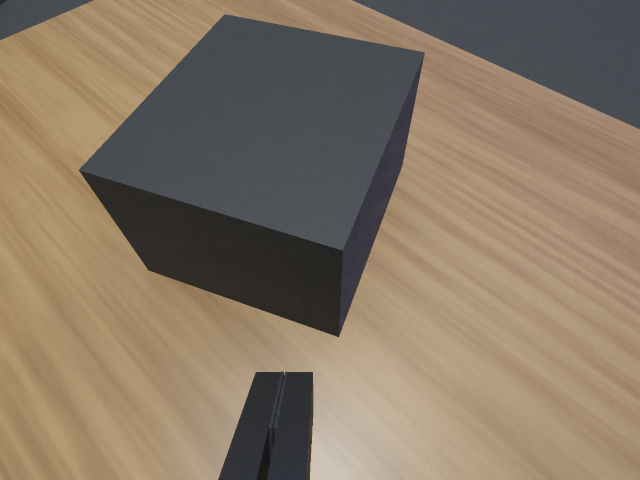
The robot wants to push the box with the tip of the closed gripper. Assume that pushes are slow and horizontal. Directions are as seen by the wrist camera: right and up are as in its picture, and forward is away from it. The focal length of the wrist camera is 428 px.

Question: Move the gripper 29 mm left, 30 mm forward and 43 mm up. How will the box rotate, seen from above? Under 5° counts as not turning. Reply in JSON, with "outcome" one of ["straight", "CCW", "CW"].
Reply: {"outcome": "CW"}

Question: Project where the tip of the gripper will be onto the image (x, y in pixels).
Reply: (194, 211)
